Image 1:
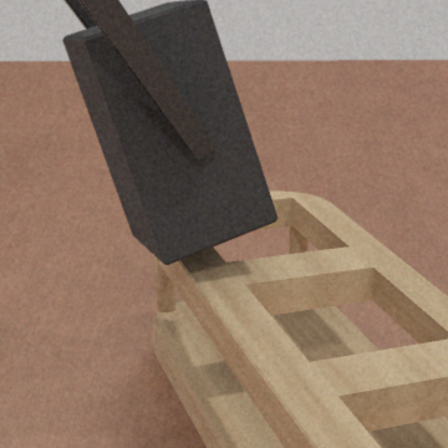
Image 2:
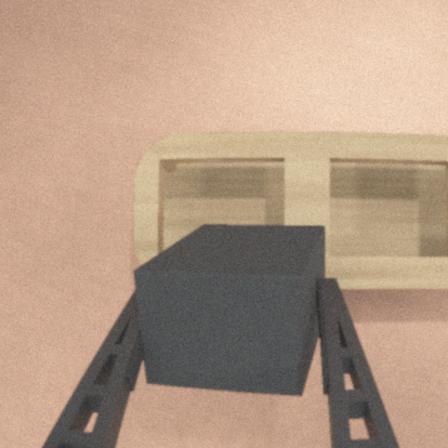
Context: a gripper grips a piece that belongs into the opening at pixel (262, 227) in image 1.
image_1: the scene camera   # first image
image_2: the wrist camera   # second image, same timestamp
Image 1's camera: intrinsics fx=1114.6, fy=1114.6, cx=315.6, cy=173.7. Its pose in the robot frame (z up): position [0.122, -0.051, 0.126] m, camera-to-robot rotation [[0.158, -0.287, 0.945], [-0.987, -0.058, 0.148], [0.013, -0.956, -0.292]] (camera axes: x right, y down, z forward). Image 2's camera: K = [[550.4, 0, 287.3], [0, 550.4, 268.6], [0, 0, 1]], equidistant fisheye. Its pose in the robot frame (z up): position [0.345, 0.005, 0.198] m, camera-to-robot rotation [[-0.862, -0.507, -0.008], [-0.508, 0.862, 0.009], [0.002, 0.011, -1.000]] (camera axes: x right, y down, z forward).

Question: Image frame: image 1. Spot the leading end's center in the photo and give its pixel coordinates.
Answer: (202, 230)

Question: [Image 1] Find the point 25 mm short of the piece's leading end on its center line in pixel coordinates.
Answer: (166, 125)

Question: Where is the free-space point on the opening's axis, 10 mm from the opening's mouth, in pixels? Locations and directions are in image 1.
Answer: (262, 187)

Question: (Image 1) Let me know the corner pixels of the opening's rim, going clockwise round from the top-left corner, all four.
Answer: (182, 209), (292, 197), (349, 246), (226, 262)

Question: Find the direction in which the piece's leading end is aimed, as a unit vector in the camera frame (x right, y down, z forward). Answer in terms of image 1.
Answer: [0.29, 0.93, 0.23]

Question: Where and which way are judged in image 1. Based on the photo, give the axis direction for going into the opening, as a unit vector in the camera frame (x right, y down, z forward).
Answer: [-0.01, 0.96, 0.29]

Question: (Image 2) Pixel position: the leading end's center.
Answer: (264, 269)

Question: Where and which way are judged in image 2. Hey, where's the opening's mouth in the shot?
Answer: (220, 206)

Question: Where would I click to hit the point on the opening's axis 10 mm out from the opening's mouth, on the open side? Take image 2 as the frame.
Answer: (216, 202)

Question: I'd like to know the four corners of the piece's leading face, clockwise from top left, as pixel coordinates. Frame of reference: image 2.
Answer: (207, 226), (322, 227), (322, 311), (211, 307)

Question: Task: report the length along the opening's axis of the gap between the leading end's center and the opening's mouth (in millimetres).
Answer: 6 mm

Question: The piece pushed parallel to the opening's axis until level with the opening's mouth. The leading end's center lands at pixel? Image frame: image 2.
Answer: (265, 268)

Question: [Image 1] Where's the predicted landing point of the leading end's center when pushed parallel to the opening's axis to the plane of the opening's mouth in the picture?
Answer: (203, 255)

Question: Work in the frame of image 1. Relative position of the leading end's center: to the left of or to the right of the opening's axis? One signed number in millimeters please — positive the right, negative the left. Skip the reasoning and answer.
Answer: -14

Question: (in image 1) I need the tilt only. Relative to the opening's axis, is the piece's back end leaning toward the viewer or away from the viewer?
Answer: Away

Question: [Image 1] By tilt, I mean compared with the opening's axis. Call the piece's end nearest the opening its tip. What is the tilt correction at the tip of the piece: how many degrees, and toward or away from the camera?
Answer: 5° away from the camera

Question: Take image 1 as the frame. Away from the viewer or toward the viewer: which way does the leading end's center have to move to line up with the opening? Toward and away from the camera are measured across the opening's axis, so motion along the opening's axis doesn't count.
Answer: Away

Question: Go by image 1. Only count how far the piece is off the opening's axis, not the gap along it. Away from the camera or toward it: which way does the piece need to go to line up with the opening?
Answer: away

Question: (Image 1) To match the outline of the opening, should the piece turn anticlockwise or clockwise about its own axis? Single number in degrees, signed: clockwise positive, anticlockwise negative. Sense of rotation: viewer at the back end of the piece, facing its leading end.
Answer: 0

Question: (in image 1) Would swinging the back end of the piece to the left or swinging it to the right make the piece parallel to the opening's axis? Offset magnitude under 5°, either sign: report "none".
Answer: Right

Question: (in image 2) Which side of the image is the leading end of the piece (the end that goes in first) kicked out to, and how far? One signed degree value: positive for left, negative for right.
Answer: -9°
